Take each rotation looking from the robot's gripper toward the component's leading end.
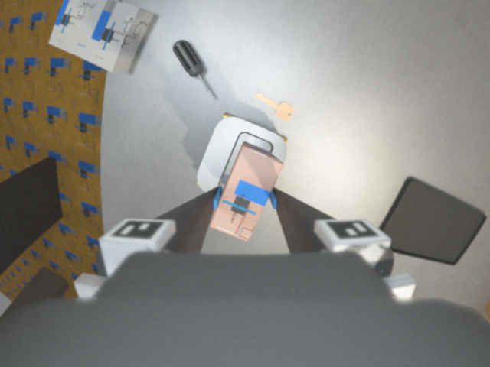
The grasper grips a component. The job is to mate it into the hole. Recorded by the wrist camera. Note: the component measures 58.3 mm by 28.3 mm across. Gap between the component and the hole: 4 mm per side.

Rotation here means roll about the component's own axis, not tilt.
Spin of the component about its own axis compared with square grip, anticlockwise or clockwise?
Clockwise
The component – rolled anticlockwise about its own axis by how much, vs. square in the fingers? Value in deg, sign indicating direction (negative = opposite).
-23
